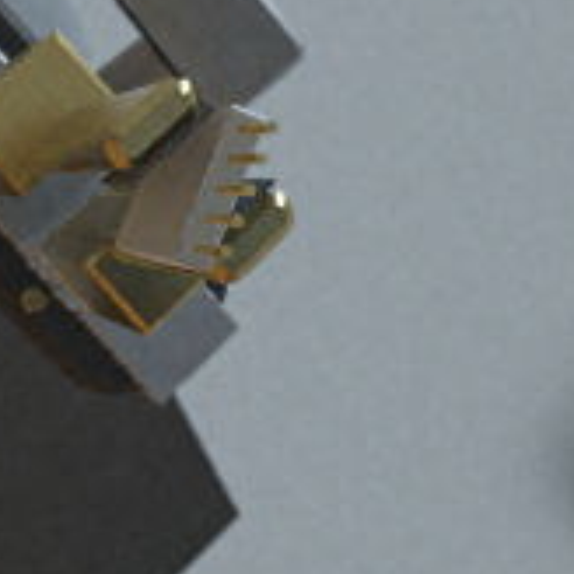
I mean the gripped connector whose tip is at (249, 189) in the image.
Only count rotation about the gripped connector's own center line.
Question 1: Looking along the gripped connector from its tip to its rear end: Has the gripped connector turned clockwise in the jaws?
no

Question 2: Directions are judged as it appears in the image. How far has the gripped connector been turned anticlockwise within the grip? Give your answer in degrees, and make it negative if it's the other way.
25.8

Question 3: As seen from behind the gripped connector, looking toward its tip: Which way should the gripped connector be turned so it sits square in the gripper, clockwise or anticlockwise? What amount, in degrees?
anticlockwise, 25.8 deg

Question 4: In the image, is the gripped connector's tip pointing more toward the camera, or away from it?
toward
